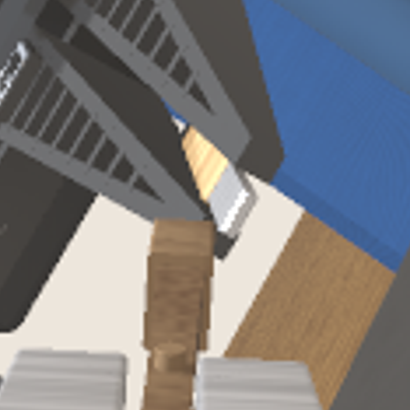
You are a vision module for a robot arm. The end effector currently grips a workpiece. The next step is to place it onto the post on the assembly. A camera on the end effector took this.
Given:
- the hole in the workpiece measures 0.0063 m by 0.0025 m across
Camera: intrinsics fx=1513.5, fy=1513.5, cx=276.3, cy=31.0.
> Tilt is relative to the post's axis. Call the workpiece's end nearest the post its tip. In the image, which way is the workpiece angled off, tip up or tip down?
Tip up
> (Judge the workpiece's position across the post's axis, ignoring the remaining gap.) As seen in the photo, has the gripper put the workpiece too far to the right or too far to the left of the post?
It has put it too far to the left.
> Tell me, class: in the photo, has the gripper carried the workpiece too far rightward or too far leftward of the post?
It has carried it too far leftward.
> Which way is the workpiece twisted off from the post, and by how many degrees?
Counterclockwise, 27°
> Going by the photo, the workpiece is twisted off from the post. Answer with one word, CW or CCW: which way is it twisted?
CCW
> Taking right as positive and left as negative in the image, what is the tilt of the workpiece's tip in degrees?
5°
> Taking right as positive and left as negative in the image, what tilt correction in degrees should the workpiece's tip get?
-5°
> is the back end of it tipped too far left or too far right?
left
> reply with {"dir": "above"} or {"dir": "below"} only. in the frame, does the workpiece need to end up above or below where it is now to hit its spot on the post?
{"dir": "above"}
